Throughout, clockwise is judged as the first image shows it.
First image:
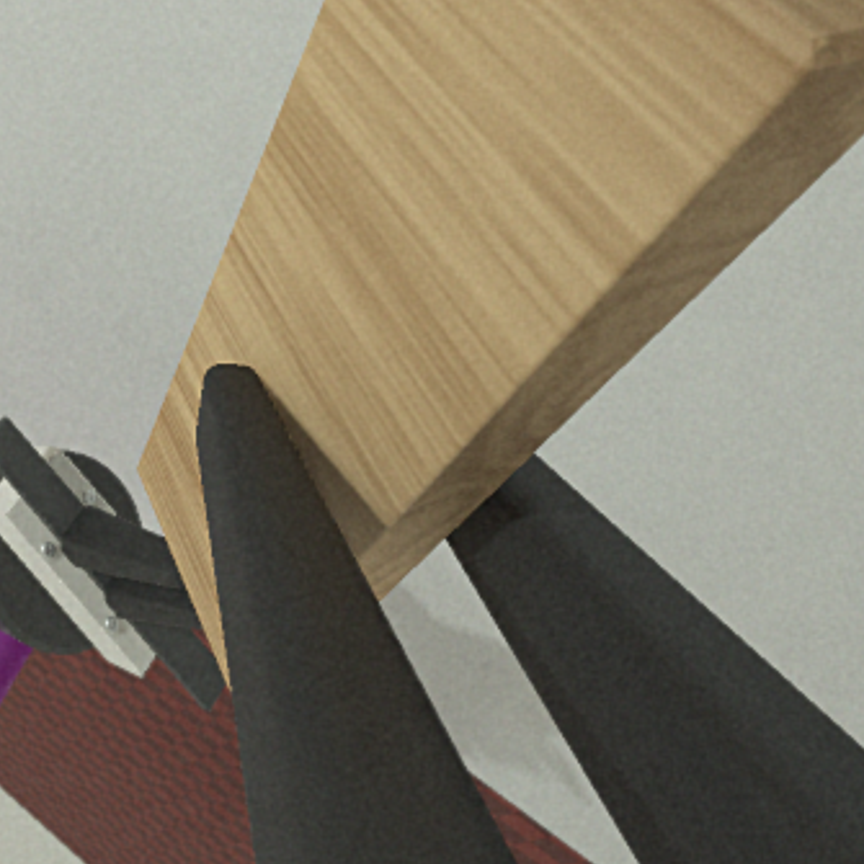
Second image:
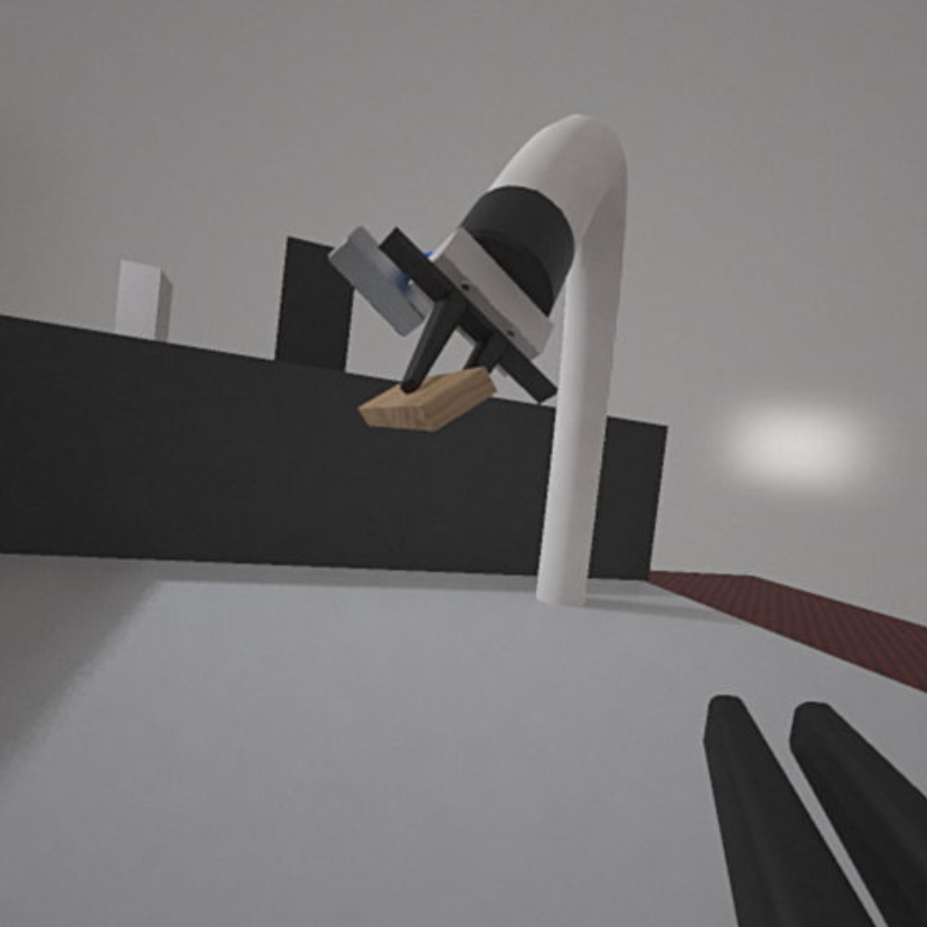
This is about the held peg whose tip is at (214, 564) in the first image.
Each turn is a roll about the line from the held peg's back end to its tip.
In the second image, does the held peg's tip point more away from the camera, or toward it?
toward
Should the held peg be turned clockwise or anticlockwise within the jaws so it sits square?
clockwise
